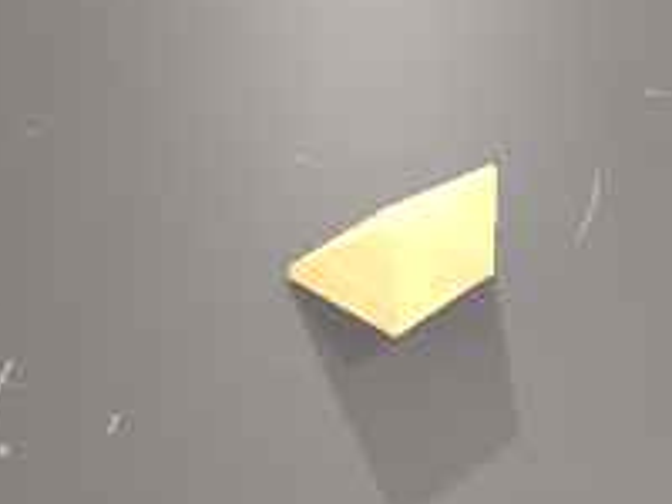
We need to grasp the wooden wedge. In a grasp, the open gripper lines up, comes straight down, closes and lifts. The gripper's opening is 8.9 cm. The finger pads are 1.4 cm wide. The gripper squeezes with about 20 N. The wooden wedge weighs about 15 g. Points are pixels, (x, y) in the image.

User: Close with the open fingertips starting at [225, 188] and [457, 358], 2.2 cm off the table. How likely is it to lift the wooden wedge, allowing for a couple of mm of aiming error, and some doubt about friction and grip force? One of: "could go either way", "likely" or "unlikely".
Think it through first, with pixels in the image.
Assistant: Way in: clear.
Between the pads: nothing. They close 0.3 cm to the side of it.
Answer: unlikely
